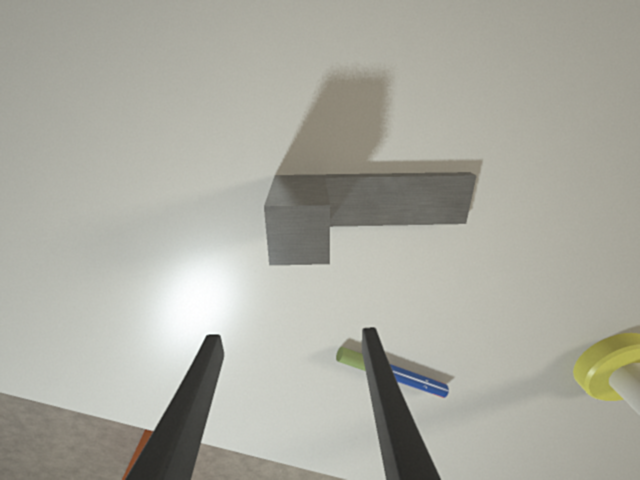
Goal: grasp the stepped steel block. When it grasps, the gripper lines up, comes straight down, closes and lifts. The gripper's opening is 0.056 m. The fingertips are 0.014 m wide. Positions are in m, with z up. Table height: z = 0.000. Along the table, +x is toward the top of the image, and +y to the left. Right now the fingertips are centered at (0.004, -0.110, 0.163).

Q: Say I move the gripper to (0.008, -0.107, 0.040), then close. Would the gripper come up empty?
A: No

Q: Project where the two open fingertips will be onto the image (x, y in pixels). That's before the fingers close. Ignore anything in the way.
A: (257, 217) and (333, 215)
